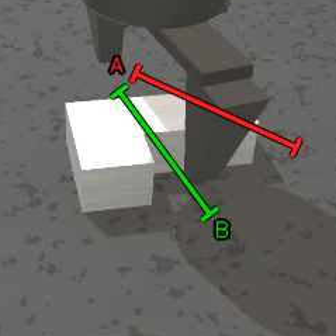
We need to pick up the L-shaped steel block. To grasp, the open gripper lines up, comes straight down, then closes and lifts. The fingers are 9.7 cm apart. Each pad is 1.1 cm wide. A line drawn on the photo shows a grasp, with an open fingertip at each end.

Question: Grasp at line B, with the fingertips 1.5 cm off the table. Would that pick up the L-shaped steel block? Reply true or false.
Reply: true
